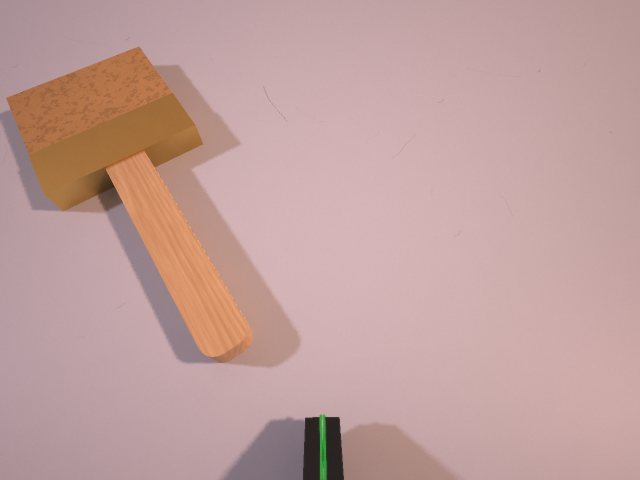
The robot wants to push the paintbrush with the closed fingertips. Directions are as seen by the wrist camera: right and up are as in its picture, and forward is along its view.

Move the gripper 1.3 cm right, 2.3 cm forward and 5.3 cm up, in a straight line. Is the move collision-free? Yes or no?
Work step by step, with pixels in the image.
Path of the gripper's tip: [322, 431] to [355, 264]
Height above the table: 0.6 cm to 1.1 cm
Nothing is in the way.
Answer: Yes
